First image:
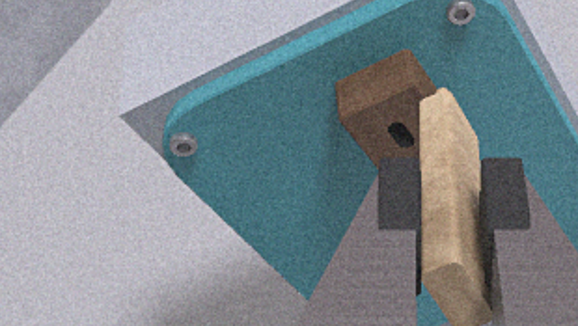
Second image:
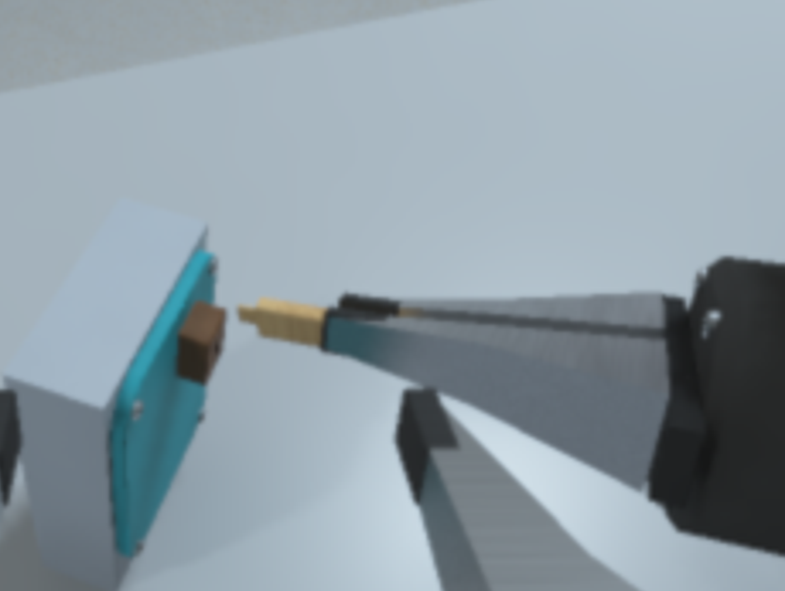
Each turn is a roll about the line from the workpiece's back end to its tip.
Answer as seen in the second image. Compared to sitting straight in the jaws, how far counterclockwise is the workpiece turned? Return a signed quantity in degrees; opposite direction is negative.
27
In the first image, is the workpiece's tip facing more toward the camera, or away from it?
away
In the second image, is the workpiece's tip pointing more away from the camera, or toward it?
away
